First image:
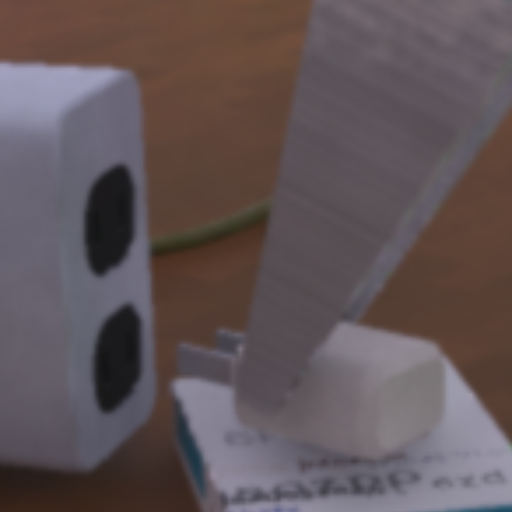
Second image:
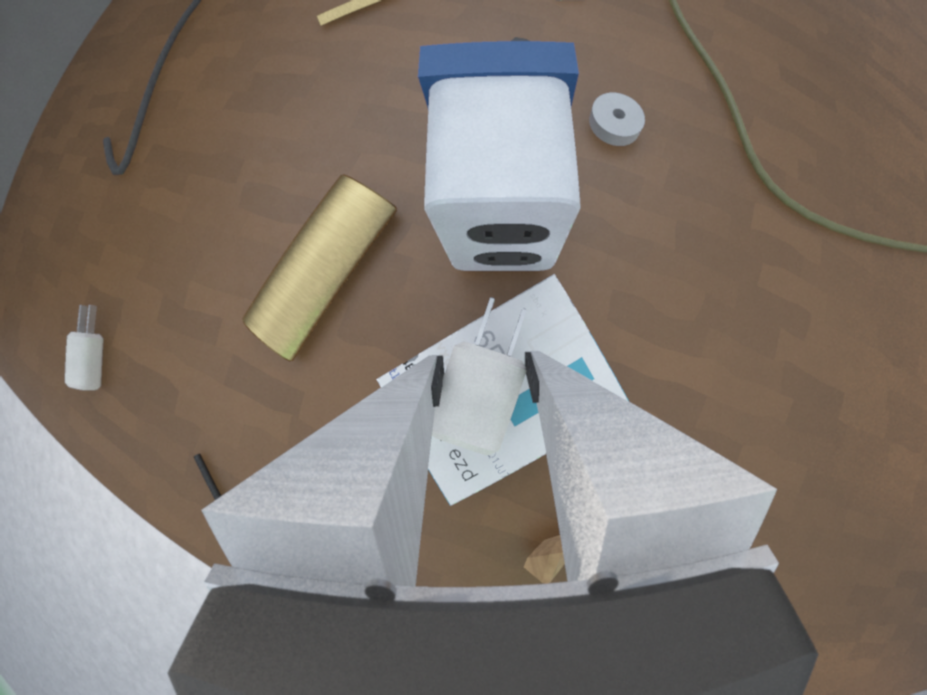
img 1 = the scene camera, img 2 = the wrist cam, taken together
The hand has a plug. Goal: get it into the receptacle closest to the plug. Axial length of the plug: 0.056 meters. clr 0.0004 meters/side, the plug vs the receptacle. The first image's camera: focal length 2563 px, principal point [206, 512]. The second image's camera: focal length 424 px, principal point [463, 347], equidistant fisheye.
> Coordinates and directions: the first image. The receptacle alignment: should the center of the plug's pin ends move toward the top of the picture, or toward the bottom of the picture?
down
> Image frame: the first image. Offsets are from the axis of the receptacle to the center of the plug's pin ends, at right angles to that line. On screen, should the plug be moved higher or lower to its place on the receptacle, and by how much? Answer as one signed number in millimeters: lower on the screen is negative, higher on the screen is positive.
-3 mm
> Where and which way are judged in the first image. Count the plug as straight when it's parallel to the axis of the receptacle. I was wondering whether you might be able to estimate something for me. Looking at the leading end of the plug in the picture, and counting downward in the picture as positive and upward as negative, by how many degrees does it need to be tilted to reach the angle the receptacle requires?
+6.7°
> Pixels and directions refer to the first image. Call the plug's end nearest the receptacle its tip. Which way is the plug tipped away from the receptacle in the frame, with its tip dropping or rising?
rising
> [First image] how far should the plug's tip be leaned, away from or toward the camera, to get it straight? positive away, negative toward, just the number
-17.1°
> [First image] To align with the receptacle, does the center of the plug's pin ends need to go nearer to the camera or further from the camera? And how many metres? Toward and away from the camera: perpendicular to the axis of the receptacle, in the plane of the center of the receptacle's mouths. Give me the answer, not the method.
further, 0.001 m
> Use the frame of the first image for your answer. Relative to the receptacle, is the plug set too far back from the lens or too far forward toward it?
Too far forward toward the lens, 1 mm.
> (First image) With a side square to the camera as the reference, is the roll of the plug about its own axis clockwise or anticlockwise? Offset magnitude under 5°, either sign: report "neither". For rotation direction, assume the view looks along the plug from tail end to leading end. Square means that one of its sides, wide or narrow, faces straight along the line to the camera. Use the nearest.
anticlockwise
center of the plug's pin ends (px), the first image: [198, 351]
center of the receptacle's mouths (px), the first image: [118, 358]
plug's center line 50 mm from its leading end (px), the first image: [388, 397]
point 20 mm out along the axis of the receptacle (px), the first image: [205, 366]
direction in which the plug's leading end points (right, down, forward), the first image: [-0.77, -0.22, 0.60]
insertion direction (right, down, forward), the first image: [-0.93, -0.11, 0.35]
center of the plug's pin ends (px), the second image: [508, 304]
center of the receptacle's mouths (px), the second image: [507, 259]
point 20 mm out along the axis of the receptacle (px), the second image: [508, 309]
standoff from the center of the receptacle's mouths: 0.019 m
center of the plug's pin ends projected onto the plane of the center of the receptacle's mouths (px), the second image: [507, 257]
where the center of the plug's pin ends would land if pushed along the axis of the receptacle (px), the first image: [118, 343]
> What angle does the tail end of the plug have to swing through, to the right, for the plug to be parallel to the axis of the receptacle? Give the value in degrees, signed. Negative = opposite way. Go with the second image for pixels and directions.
18.3
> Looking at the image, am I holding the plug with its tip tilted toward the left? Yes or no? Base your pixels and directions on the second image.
No
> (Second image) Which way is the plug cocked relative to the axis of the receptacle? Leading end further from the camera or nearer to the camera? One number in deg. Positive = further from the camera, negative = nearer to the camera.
0.0
